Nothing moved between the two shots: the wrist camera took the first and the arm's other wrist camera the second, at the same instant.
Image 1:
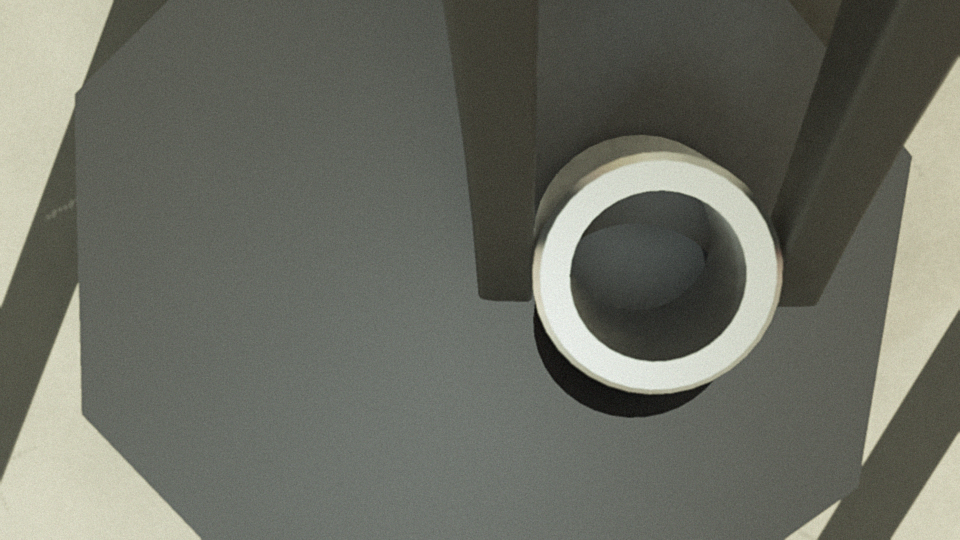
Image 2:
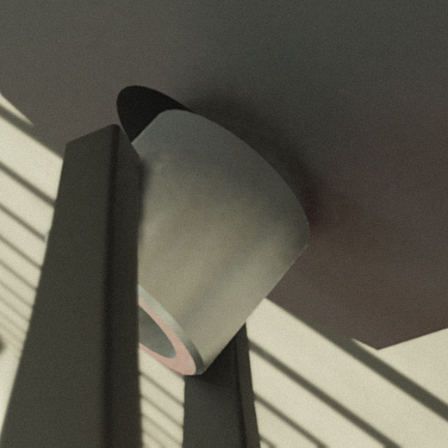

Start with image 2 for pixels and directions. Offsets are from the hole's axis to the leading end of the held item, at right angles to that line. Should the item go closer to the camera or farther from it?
Farther

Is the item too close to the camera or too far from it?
Too close

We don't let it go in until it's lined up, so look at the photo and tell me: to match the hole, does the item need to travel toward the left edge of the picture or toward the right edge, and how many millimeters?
Toward the left edge, 7.0 mm

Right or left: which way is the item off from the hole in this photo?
It's off to the right.

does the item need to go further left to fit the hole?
yes
